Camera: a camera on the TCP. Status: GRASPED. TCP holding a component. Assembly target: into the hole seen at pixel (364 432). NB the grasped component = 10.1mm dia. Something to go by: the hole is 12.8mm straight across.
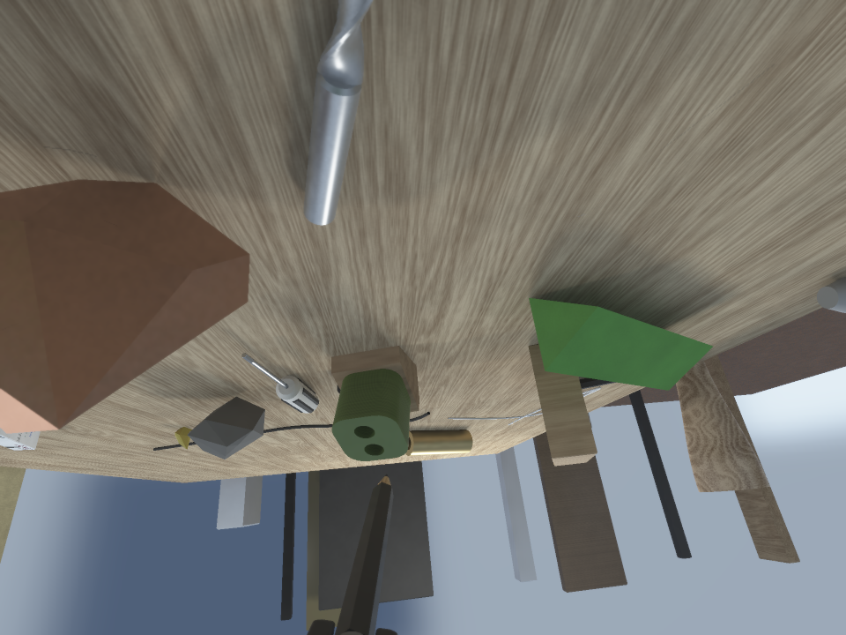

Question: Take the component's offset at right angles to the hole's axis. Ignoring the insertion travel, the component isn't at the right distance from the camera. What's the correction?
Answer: Move it farther from the camera.
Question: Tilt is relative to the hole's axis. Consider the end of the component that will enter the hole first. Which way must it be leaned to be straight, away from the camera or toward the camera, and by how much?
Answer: Toward the camera, 39°
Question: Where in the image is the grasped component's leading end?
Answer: (386, 475)
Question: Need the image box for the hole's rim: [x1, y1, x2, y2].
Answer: [354, 425, 374, 438]
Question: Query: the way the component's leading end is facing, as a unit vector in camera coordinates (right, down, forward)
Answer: [-0.01, 0.01, 1.00]
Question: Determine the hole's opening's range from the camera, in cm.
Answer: 26.5 cm
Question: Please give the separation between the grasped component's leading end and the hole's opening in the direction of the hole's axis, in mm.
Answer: 38 mm
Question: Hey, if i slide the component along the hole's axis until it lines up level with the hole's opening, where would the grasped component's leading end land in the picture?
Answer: (392, 414)
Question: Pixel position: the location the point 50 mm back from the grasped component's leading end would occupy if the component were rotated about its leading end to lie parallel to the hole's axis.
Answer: (376, 586)
